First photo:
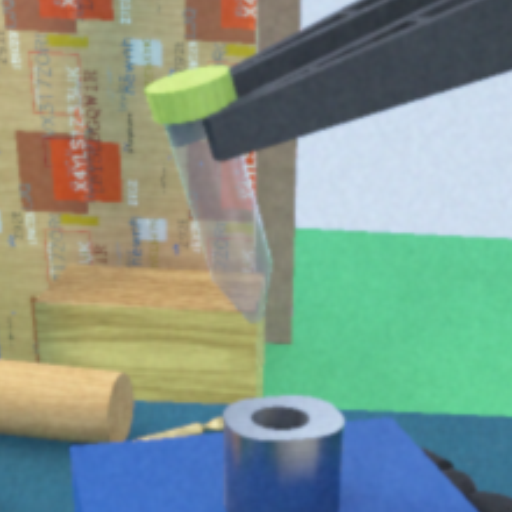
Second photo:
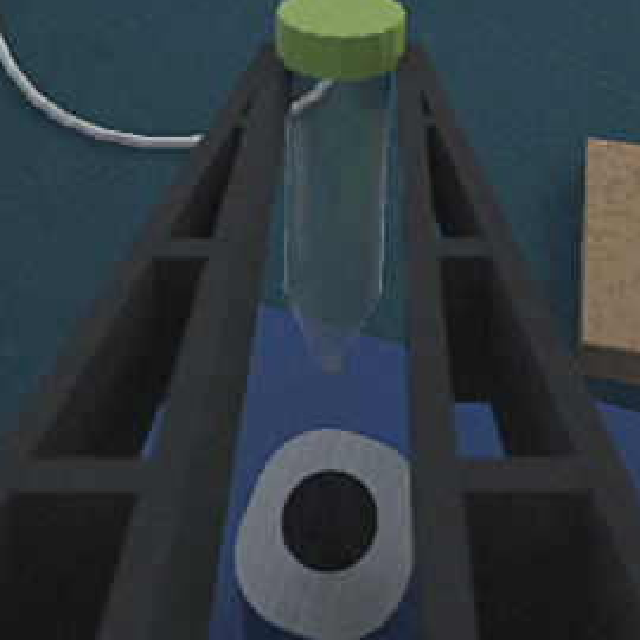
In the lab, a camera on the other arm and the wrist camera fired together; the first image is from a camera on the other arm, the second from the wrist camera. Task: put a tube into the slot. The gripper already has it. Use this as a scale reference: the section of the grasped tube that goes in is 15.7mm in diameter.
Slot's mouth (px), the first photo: x=280, y=418
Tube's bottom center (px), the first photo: x=256, y=319
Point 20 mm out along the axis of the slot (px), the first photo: x=282, y=349
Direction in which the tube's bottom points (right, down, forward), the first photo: [0.20, 0.81, 0.55]
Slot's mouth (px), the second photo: x=329, y=519
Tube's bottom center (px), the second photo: x=330, y=363
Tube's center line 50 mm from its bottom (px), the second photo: x=339, y=78
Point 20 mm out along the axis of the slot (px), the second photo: x=326, y=447
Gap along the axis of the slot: 29.5 mm
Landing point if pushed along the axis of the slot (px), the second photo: x=334, y=471
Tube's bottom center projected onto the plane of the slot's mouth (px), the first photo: x=254, y=423
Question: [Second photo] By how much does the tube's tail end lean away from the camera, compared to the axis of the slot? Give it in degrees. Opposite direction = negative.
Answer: +17
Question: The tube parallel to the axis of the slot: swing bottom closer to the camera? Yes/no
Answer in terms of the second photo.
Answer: No
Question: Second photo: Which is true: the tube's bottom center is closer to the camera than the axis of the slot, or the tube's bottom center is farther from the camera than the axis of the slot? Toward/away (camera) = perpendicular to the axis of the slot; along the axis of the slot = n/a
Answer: Farther
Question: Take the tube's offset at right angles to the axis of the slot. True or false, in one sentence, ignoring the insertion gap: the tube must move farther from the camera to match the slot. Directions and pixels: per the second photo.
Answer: False, it must not move farther from the camera.
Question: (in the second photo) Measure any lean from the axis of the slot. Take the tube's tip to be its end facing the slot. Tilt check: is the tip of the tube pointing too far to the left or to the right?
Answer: left
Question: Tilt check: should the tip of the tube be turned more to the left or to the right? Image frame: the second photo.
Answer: right
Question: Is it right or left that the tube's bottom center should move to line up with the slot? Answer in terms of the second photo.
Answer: Left
